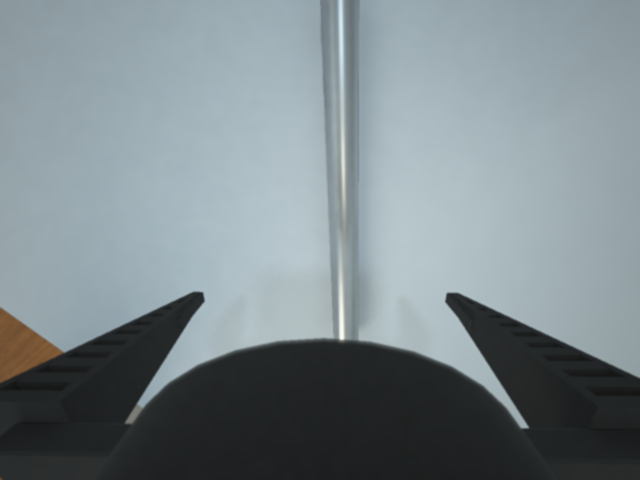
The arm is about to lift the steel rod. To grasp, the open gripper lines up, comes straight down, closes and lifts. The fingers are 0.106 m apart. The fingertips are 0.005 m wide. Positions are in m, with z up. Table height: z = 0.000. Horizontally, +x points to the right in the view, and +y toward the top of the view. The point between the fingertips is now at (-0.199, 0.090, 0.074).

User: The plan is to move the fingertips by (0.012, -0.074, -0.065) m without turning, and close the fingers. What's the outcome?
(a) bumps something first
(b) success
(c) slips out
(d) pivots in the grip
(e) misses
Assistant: d
